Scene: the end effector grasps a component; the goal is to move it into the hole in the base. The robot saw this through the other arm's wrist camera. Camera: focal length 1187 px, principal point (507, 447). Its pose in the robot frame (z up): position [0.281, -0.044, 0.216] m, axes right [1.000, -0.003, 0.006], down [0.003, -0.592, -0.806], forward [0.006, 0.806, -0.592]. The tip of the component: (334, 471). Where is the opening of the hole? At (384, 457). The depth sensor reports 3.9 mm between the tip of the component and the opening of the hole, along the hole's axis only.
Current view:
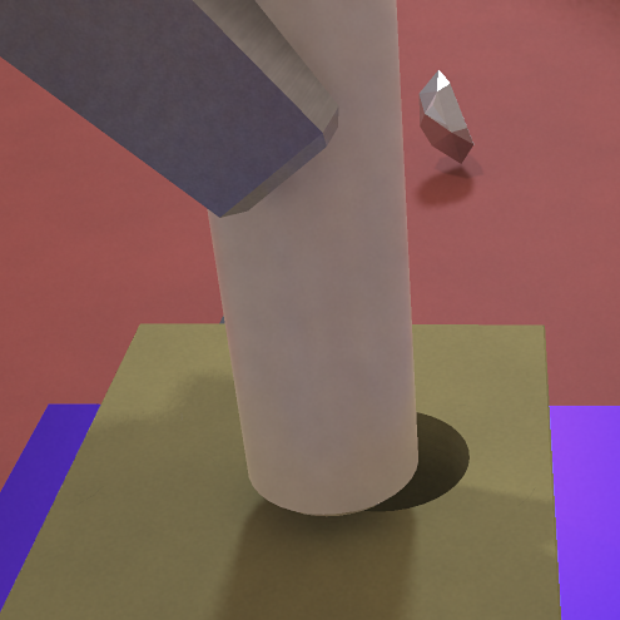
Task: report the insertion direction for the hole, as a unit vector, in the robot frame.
[0.00, 0.00, -1.00]
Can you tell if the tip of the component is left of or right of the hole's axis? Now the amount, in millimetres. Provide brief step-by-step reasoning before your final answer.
Leading end at (334, 471), hole at (384, 457)
Gap along the axis ≈ 3.9 mm
Pushed straight in, it lands at (336, 492)
Its miss has a component of 50.5 px left
Scale that way ≈ 6.65 px/mm
Offset = 50.5 / 6.65 = 7.6 mm
Answer: 7.6 mm left
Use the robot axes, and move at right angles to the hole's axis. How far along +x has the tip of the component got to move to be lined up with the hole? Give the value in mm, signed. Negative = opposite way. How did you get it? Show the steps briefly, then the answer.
Move right ≈ 7.6 mm, along [0.99, 0.15, 0.00]
Move farther from the camera ≈ 7.5 mm, along [-0.15, 0.99, 0.00]
x: 7.6 × 0.99 + 7.5 × -0.15 = 6.4 mm
Answer: +6.4
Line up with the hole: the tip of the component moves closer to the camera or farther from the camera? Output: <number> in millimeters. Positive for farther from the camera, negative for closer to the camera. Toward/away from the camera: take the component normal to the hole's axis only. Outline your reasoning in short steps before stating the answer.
Leading end at (334, 471), hole at (384, 457)
Gap along the axis ≈ 3.9 mm
Pushed straight in, it lands at (336, 492)
Its miss has a component of 30.1 px closer to the camera
Scale that way ≈ 4.0 px/mm
Offset = 30.1 / 4.0 = 7.5 mm
Answer: +7.5
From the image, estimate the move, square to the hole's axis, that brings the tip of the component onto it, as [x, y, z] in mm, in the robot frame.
[6.4, 8.5, 0.0]
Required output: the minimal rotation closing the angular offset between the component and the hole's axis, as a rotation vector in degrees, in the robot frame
[0, 0, 0]
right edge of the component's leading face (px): (405, 465)
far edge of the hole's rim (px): (379, 410)
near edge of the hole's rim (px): (390, 511)
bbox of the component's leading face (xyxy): [263, 430, 405, 515]
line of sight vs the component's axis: 53 deg
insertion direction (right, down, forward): [-0.01, 0.81, 0.59]
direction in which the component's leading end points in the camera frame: [-0.01, 0.81, 0.59]
